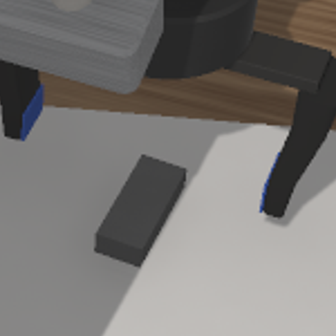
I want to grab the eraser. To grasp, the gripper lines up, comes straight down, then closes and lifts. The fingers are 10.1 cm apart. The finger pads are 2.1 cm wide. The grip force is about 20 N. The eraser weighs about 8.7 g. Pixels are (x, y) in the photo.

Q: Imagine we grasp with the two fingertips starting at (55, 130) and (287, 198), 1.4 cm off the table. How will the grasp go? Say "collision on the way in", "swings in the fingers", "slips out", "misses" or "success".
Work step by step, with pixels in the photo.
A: Way in: clear.
Between the pads: nothing. They close 0.3 cm short of it.
Answer: misses
